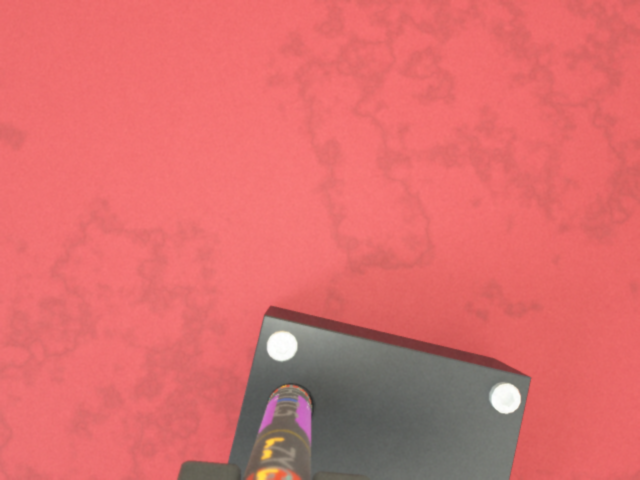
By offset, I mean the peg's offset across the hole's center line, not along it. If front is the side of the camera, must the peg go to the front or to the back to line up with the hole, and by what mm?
To the back, 0.6 mm.

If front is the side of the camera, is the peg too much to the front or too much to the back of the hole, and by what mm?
Too much to the front, 0.6 mm.

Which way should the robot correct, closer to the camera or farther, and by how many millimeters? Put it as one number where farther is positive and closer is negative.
+0.6 mm
